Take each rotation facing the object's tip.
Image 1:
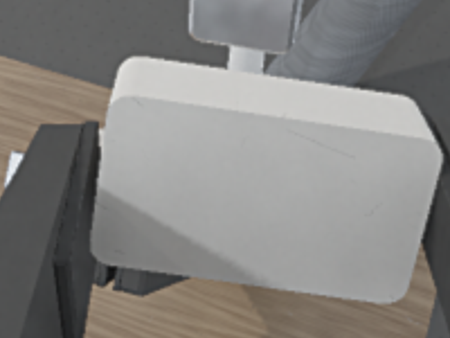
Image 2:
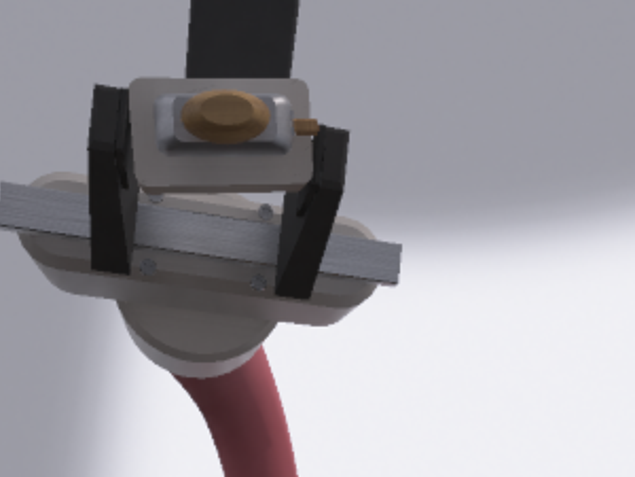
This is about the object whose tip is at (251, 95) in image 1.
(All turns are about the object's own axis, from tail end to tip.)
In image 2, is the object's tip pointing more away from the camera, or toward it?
Toward

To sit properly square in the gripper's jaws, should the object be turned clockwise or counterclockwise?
Clockwise
